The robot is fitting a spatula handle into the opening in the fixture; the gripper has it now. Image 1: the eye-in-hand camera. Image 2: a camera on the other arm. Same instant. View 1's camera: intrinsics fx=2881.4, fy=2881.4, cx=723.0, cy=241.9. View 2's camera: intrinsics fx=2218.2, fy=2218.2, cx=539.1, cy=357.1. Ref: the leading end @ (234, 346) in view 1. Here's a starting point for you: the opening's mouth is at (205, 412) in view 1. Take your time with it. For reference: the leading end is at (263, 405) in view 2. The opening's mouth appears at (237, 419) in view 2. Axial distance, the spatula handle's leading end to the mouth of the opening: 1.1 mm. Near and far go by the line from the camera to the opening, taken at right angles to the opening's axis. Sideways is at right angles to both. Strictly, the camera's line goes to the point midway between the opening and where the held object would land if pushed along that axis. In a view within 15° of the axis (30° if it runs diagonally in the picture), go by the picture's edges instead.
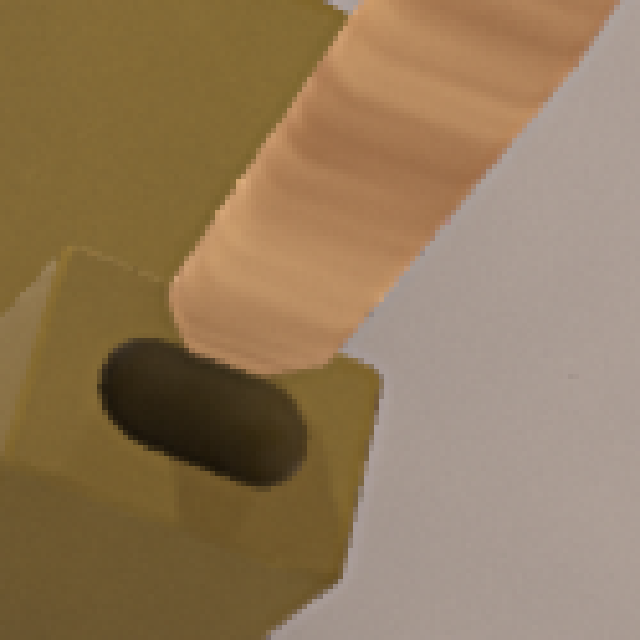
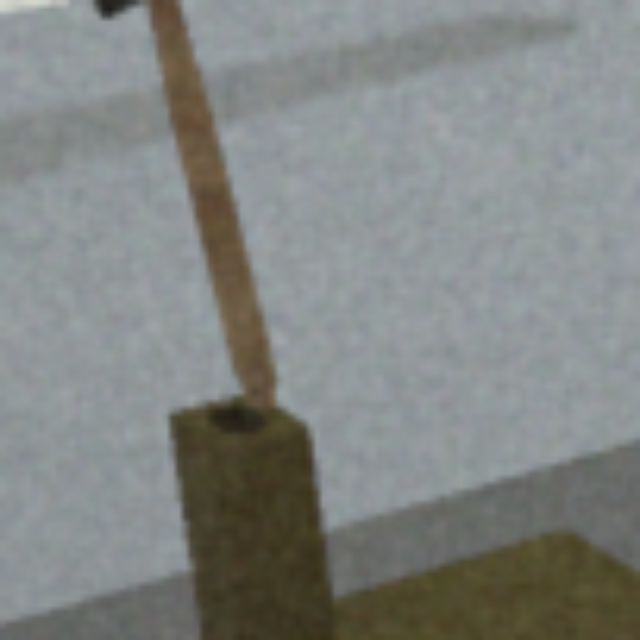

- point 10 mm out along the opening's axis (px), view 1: (288, 337)
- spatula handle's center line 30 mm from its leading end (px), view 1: (428, 87)
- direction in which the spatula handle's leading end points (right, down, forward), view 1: [-0.42, 0.40, 0.81]
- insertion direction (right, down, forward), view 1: [-0.54, 0.41, 0.73]
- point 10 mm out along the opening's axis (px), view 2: (227, 347)
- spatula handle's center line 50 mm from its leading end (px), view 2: (169, 30)
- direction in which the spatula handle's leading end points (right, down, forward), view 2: [0.21, 0.95, 0.24]
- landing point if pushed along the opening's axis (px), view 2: (264, 413)
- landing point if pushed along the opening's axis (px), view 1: (225, 354)

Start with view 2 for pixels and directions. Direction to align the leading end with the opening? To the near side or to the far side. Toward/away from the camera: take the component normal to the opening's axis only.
near side

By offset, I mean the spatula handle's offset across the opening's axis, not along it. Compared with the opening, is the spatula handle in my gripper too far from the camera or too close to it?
It's too far from the camera.

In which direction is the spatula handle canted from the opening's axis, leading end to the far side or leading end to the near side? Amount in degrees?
near side, 6°

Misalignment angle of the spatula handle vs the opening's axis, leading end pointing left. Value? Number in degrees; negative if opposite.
-6

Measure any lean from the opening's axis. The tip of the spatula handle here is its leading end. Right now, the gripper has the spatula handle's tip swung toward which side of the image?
Right

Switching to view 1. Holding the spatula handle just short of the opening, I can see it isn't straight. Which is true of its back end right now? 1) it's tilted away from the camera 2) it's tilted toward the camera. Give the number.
2

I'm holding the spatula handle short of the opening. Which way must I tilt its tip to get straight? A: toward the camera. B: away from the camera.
A
